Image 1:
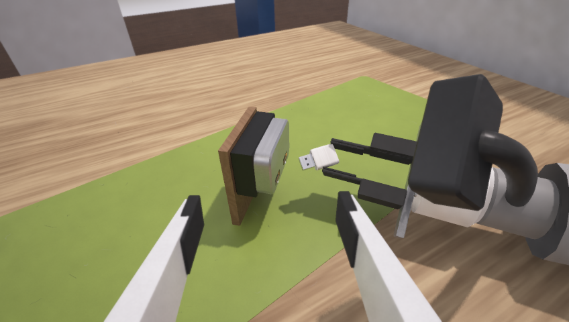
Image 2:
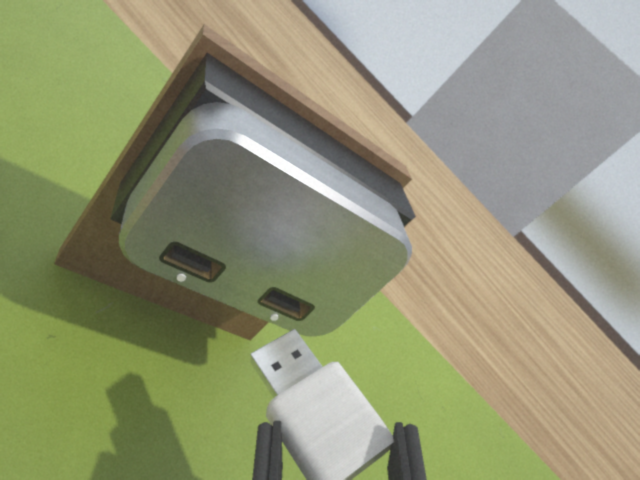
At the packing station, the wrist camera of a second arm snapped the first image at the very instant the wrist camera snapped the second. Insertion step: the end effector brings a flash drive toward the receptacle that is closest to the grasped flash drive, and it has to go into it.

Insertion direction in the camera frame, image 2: [-0.14, -0.64, 0.76]

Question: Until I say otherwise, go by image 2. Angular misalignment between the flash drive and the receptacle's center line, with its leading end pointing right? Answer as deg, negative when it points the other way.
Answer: -27.2

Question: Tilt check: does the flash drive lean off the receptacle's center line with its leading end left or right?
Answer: Left

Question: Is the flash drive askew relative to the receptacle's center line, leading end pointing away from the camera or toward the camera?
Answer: Toward

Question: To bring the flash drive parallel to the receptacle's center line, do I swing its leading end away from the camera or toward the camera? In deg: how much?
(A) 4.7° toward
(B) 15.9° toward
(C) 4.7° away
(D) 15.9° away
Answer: D
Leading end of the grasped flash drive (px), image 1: (300, 164)

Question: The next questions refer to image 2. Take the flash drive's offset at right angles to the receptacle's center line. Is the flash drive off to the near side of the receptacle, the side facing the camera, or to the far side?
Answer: near

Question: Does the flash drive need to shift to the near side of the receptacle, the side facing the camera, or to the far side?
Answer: far
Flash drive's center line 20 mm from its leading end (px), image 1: (321, 157)
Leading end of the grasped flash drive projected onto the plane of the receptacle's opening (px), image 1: (283, 161)
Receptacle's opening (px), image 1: (285, 157)
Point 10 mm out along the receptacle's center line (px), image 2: (290, 334)

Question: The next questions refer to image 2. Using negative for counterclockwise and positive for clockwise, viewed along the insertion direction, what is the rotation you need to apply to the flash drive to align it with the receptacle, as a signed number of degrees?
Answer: +37.6°
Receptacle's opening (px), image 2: (286, 304)
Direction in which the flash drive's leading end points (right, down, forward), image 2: [-0.58, -0.68, 0.45]
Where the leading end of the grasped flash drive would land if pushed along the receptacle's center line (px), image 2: (268, 296)
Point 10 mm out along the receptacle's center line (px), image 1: (295, 159)
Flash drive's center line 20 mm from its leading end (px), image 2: (322, 417)
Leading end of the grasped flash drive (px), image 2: (272, 345)
